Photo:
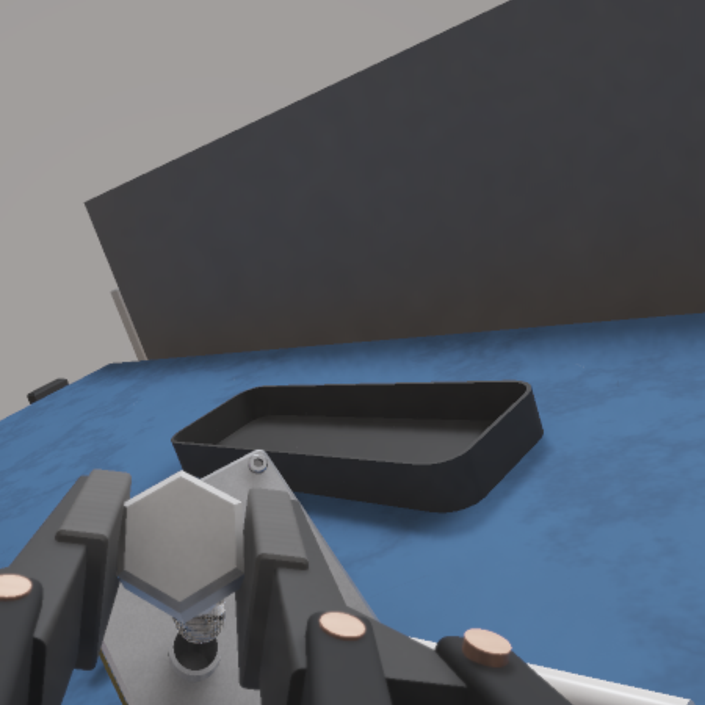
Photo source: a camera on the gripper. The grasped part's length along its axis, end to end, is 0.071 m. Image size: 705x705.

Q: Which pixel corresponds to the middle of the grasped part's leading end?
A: [200, 617]
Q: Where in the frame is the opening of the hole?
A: [195, 646]
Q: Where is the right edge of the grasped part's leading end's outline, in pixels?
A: [224, 617]
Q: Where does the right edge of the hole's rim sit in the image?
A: [217, 646]
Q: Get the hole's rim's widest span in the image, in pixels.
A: 47
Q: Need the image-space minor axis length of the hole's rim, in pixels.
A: 44
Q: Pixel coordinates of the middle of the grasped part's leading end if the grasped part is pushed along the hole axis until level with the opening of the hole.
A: [195, 646]
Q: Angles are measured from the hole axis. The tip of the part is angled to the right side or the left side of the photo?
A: It is angled to the right side.
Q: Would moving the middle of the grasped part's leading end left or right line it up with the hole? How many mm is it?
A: 0.1 mm right
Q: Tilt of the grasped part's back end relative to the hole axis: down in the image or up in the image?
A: Down
